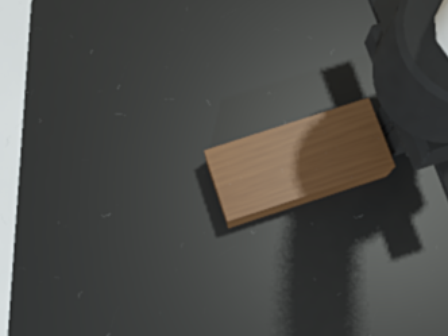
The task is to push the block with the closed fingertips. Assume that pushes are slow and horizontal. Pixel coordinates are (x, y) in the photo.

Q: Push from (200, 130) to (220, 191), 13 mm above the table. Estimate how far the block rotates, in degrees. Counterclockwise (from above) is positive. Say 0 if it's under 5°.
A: 30
